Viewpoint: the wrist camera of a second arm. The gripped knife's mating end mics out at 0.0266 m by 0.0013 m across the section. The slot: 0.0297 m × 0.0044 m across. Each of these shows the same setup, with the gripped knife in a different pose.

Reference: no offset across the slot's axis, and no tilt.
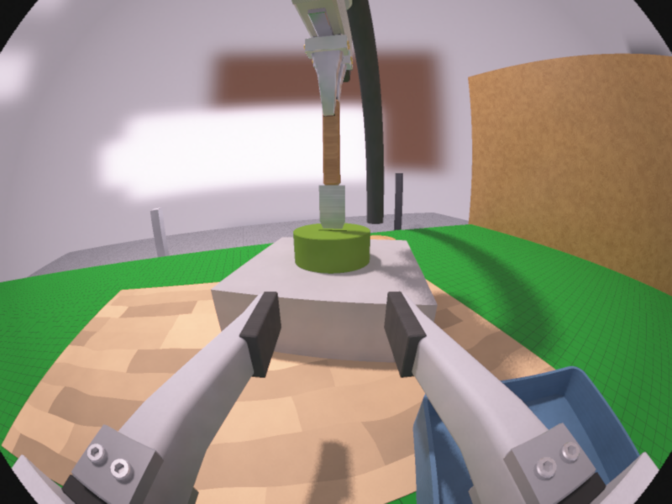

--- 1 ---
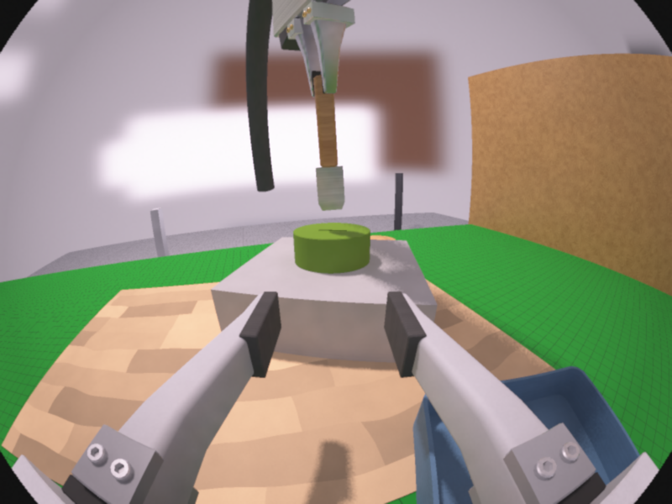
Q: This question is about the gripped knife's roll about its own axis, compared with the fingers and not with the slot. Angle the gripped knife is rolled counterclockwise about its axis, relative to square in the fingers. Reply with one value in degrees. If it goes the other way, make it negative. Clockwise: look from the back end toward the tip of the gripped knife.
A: -27
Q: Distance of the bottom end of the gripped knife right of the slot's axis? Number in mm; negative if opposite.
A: 0
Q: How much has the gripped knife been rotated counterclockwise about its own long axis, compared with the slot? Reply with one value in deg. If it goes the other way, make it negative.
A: 11
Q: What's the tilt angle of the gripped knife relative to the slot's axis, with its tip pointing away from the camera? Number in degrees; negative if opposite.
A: 12
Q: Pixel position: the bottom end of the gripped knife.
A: (332, 210)
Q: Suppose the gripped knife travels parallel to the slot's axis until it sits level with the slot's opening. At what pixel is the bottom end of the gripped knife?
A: (332, 230)
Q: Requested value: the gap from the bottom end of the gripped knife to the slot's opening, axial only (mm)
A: 21 mm

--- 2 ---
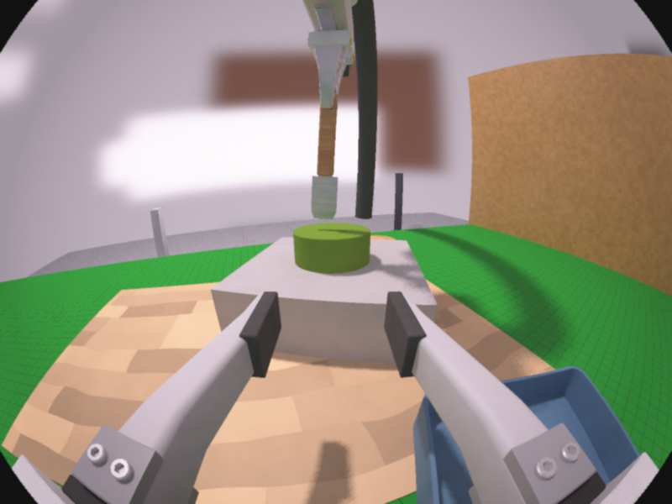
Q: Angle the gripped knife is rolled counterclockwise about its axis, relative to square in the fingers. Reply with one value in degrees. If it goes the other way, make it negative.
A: 0
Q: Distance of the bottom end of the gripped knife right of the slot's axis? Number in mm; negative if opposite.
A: -9
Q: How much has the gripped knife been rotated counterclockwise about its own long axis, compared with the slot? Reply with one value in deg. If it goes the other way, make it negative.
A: 2
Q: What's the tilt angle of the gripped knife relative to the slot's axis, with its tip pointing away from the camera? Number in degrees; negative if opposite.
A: 1
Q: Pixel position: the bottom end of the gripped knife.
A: (323, 218)
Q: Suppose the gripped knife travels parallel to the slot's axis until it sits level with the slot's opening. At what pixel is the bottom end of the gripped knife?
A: (323, 229)
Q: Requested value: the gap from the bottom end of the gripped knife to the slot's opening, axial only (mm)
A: 11 mm

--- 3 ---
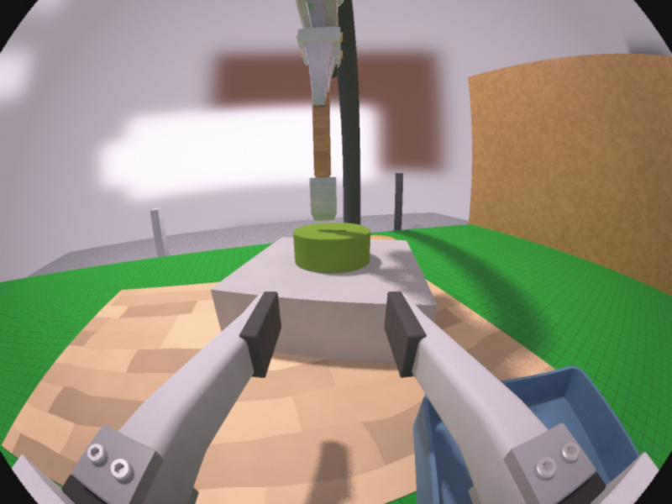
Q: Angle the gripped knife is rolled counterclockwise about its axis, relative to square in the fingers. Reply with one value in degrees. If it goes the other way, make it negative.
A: 0
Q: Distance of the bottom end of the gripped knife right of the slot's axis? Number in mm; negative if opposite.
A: -9
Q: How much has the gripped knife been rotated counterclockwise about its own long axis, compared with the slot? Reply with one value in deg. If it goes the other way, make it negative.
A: 7
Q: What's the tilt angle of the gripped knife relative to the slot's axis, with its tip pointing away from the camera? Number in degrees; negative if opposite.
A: 4
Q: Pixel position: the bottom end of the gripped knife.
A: (324, 220)
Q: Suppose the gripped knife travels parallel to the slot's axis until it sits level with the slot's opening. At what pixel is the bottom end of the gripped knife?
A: (324, 230)
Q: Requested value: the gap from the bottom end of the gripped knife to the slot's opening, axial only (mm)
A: 10 mm
